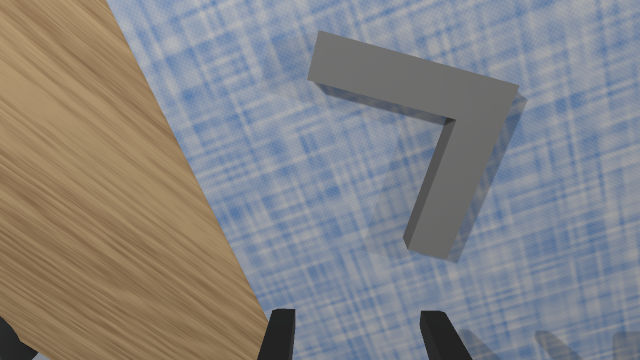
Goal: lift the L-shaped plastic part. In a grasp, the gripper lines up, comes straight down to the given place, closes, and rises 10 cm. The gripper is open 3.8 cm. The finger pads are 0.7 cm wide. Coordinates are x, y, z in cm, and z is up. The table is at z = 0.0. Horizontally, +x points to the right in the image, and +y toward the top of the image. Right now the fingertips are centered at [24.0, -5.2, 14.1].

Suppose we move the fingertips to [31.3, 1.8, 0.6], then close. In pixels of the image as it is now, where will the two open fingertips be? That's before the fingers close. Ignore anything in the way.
[439, 59] and [506, 59]

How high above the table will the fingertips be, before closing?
0.6 cm

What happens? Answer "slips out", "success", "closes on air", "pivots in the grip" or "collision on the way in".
collision on the way in
